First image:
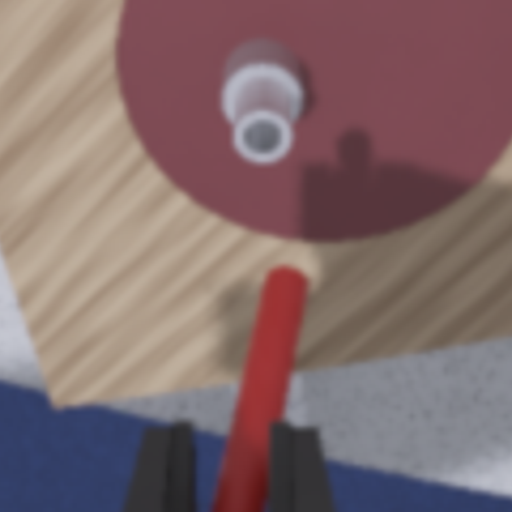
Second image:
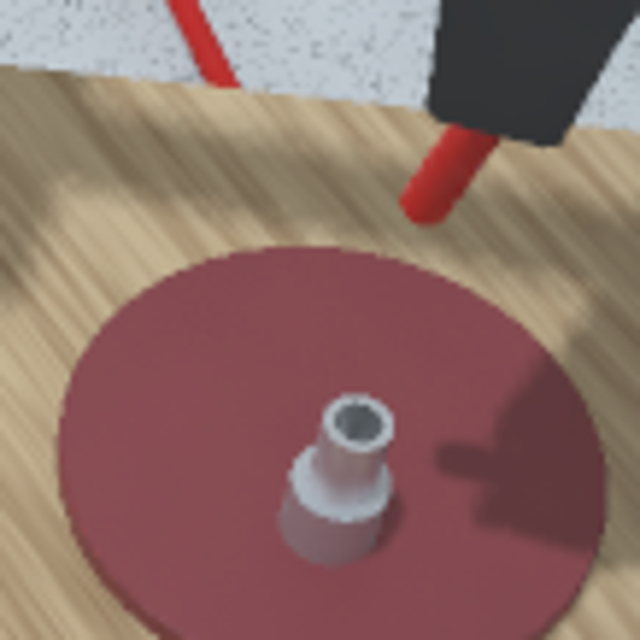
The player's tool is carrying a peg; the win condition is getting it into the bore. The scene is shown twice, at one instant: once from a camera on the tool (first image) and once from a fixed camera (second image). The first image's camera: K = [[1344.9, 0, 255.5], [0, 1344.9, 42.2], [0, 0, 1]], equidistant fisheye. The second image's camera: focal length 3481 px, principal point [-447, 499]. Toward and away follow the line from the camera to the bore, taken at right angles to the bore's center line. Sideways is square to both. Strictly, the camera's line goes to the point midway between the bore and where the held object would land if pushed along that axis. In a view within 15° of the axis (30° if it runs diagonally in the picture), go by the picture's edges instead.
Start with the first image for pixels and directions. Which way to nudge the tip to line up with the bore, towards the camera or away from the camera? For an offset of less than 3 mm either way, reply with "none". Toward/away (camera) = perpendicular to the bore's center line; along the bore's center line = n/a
none

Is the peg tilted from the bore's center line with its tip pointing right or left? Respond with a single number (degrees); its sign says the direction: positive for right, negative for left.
9

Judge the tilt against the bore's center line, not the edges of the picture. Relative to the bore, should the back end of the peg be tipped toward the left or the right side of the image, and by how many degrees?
Toward the right side, 9 degrees

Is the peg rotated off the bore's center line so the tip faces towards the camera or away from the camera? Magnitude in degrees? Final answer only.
9 degrees towards

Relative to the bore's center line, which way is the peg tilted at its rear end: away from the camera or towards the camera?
away
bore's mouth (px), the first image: [262, 136]
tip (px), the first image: [286, 282]
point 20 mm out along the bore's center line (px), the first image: [263, 201]
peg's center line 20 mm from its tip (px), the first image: [263, 394]
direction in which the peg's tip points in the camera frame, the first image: [0.16, -0.55, 0.82]
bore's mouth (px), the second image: [358, 423]
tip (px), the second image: [424, 204]
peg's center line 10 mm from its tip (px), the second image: [452, 164]
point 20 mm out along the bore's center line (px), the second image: [387, 328]
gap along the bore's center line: 41 mm
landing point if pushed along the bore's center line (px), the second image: [364, 405]
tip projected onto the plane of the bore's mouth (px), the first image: [281, 137]
